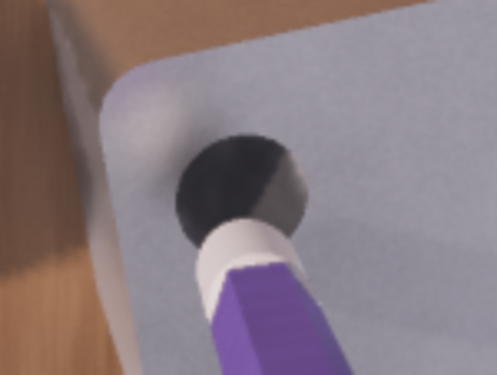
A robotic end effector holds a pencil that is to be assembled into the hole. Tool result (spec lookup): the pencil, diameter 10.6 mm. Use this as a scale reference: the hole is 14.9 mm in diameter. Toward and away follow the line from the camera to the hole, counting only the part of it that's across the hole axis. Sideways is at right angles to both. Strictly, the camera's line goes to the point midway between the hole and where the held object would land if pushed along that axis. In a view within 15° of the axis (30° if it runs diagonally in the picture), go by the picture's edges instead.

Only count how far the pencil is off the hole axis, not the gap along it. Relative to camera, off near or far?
Far

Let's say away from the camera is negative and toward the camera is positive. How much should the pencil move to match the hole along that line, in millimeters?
+1.0 mm

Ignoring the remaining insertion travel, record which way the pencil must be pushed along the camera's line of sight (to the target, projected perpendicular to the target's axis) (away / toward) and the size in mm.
Toward, 1.0 mm

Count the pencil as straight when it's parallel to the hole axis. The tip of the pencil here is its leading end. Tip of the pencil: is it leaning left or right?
Right.

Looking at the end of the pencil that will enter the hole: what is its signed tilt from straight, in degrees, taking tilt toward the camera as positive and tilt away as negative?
-20°

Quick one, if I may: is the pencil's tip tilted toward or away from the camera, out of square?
Away

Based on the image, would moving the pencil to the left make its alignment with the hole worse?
Yes

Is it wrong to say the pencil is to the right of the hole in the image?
Yes
